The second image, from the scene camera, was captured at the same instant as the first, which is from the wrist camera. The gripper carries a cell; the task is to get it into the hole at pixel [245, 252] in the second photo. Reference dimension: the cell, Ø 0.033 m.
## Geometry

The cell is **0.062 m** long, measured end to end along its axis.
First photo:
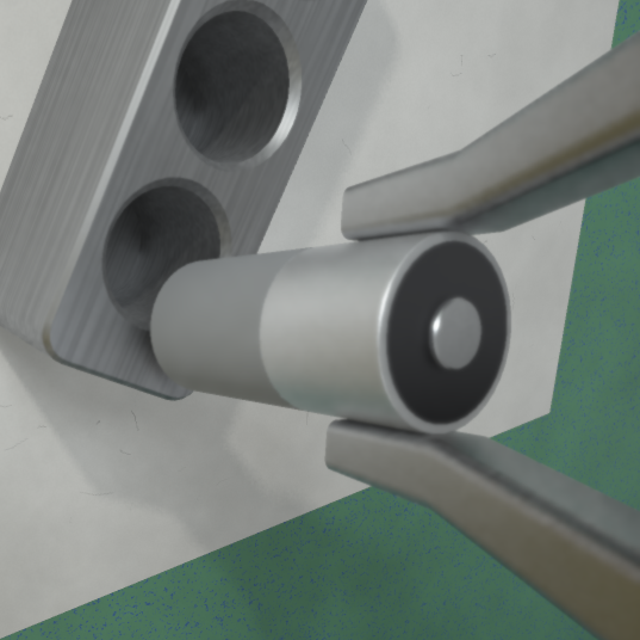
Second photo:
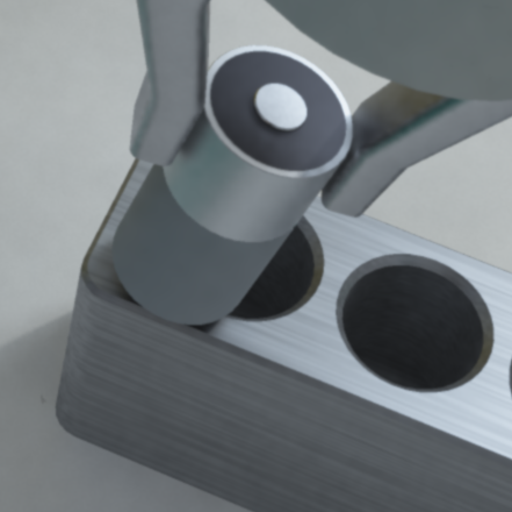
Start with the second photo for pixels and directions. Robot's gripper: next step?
Swing the cell's rear end 11 deg left, pivoting on its tip. Shift the cell 14.2 mm right and 12.2 mm away from the camera. Then slide it straight in.
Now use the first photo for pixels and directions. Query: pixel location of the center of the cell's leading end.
(204, 326)
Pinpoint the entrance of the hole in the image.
(169, 257)
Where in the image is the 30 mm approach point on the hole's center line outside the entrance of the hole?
(253, 272)
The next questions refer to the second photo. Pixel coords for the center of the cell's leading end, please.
(179, 262)
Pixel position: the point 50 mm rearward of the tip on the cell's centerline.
(259, 140)
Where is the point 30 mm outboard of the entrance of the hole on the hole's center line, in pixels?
(269, 178)
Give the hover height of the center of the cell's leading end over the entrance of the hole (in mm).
6.0 mm
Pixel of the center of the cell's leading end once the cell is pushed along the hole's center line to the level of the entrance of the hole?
(175, 276)
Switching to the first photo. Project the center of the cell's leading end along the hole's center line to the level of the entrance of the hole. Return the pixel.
(190, 321)
